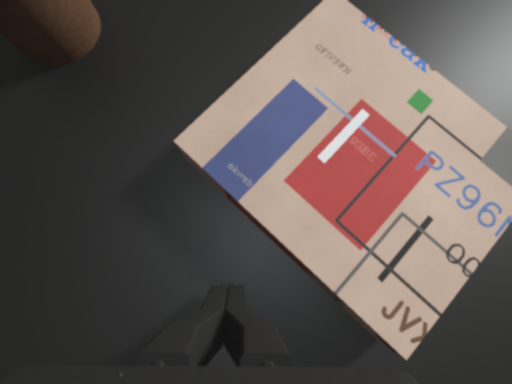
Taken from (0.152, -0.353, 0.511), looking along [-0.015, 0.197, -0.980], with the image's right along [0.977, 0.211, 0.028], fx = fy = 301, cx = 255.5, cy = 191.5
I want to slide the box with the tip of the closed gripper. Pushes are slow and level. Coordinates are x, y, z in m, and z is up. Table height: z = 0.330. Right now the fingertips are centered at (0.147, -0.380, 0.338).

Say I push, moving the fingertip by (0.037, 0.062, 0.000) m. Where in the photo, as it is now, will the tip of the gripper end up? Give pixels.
(314, 204)

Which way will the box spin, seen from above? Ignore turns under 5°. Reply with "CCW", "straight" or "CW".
straight

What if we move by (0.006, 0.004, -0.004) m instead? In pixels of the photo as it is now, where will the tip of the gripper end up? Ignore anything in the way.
(240, 294)

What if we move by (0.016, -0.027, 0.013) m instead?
(245, 369)
